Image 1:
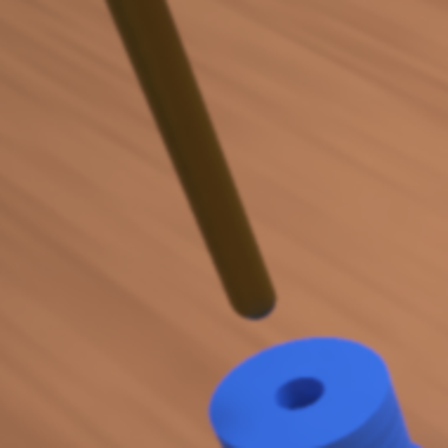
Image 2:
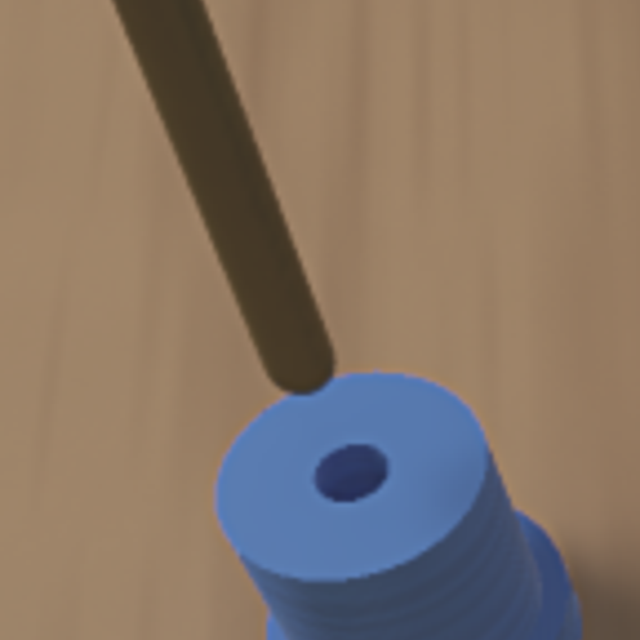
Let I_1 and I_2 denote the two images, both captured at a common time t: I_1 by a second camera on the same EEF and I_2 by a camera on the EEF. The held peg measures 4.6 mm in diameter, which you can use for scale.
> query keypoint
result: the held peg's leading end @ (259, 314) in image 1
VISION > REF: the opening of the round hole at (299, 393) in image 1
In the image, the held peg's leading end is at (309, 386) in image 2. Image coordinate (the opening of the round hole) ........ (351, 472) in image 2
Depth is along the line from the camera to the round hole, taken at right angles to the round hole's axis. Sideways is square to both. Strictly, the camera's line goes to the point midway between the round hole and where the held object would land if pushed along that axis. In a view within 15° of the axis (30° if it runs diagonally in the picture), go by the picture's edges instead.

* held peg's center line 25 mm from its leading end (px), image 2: (181, 60)
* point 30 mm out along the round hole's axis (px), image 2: (191, 144)
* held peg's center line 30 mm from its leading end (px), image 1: (155, 51)
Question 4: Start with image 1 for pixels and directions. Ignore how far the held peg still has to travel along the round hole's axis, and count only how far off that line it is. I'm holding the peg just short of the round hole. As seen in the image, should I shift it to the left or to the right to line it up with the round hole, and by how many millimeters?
To the right, 1 mm
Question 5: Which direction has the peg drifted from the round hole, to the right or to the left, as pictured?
It has drifted to the left.
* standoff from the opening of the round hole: 10 mm
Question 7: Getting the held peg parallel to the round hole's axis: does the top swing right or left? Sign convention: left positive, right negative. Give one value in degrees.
0.1
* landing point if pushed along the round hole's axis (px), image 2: (357, 485)
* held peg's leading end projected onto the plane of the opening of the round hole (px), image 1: (289, 390)
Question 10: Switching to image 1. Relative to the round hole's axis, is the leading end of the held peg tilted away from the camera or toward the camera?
away
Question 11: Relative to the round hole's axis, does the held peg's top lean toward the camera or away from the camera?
toward
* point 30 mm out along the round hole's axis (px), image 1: (202, 143)
